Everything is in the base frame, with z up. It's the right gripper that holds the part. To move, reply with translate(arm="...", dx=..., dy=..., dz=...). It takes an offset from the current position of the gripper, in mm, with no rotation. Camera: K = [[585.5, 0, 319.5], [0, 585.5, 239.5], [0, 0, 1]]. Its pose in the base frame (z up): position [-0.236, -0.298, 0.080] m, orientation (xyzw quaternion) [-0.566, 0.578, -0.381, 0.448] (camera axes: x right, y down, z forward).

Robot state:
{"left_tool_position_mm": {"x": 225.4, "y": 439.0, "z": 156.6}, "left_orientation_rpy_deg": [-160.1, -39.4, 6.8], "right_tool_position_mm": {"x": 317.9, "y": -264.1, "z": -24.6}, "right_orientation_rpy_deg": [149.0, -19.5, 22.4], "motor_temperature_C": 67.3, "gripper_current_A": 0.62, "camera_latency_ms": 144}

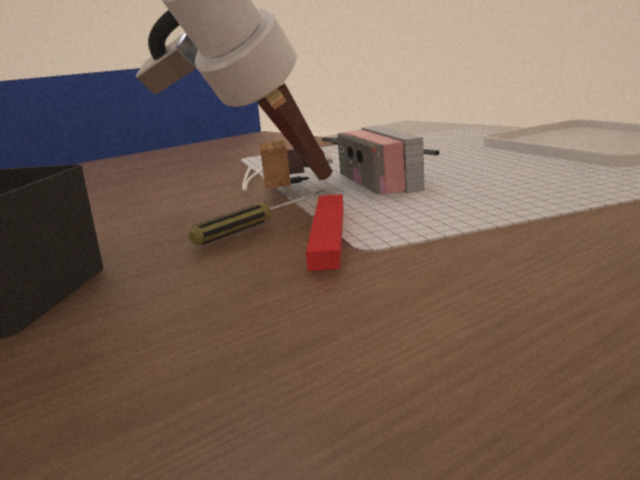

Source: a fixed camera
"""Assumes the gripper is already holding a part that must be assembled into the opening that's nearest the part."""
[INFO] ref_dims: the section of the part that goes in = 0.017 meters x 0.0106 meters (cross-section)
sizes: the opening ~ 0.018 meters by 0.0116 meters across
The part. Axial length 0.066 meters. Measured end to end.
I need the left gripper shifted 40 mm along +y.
translate(arm="left", dx=0.0, dy=40.0, dz=0.0)
